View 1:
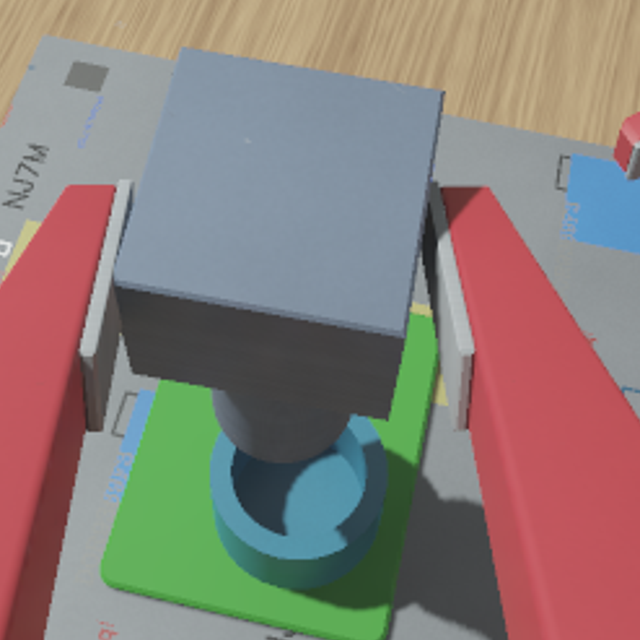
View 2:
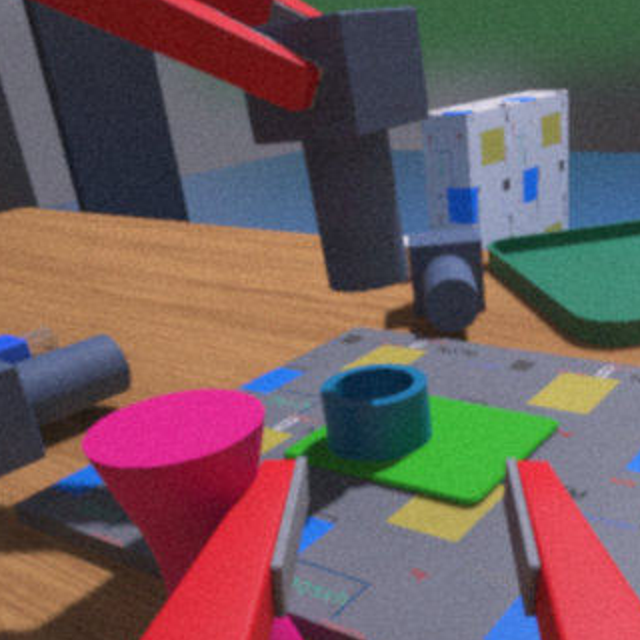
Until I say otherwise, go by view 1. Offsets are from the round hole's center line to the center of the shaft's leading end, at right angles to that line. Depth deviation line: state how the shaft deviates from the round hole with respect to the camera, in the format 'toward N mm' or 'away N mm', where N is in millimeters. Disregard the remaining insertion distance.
away 1 mm
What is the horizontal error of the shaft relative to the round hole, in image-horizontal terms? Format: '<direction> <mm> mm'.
left 3 mm
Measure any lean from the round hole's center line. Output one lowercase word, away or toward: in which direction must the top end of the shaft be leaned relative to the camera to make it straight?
away
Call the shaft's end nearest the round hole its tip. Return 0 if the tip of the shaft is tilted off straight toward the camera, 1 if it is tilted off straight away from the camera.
1
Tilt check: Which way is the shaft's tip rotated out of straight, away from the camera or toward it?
The tip is rotated 2.9° away from the camera.
